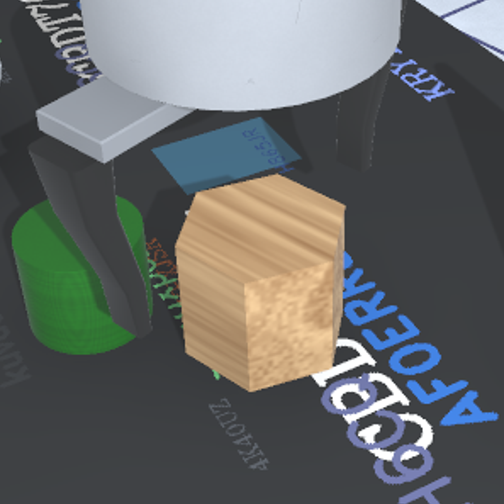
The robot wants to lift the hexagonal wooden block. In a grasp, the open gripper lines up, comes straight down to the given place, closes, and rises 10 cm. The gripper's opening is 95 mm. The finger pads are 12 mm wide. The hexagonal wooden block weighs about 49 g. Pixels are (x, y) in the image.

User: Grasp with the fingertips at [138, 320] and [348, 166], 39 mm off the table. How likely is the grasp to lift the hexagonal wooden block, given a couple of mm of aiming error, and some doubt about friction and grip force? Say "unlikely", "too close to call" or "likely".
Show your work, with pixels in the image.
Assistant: Way in: clear.
The fingers overlap it by 4 mm from their tips.
Width at the pads: 46 mm
Once gripped, the pads press on it head-on.
Weight: about 49 g
Center of mass: [264, 280], 2 mm horizontally from the middle of where it's gripped
The pads can hold that.
Answer: likely
